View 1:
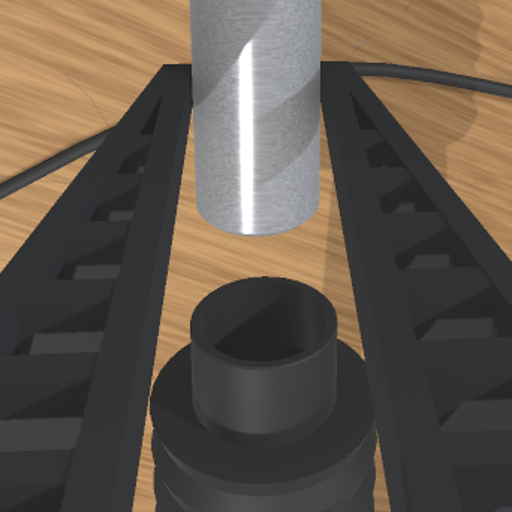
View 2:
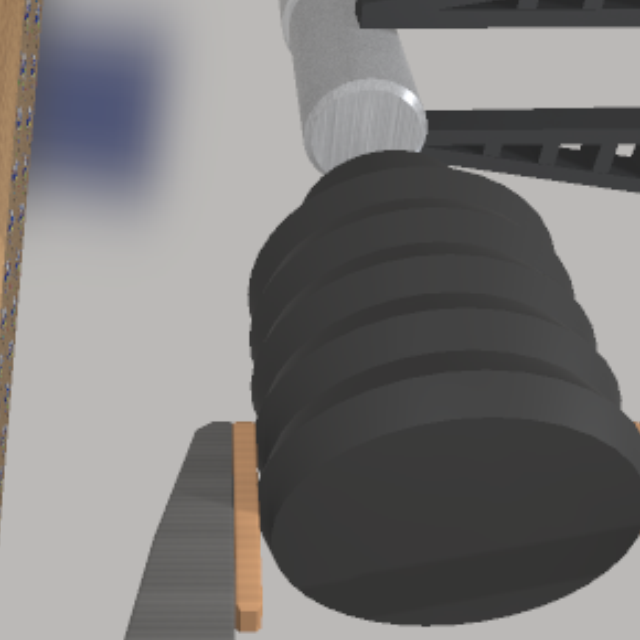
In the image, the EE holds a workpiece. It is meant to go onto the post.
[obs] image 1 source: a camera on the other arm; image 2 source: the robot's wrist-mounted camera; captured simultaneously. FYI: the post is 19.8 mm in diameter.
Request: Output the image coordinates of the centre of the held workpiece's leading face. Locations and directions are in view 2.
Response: (383, 222)
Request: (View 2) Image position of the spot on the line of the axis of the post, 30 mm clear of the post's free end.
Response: (393, 258)
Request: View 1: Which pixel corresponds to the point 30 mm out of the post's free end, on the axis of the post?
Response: (259, 363)
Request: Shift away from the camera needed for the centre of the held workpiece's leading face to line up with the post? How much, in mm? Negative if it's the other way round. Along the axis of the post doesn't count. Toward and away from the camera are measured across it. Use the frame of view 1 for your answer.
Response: -0.1
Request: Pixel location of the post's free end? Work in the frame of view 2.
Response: (365, 138)
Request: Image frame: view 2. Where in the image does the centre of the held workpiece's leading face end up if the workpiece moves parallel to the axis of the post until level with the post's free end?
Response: (364, 142)
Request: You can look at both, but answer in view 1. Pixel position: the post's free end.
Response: (258, 207)
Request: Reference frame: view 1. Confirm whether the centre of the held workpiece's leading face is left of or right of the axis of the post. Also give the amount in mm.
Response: right, 0.8 mm
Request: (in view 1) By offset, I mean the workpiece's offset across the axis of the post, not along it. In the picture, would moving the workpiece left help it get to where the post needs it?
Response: Yes
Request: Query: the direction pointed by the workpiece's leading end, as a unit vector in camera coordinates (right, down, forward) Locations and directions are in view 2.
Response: [0.00, -0.66, 0.75]
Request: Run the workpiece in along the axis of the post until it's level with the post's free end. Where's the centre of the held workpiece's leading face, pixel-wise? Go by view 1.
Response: (262, 207)
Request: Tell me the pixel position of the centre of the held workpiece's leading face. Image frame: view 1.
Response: (264, 318)
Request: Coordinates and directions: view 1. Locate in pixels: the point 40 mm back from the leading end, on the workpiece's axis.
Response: (265, 507)
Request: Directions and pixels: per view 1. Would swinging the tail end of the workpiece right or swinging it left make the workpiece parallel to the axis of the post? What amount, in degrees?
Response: 0°
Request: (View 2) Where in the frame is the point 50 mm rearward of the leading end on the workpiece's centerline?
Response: (453, 528)
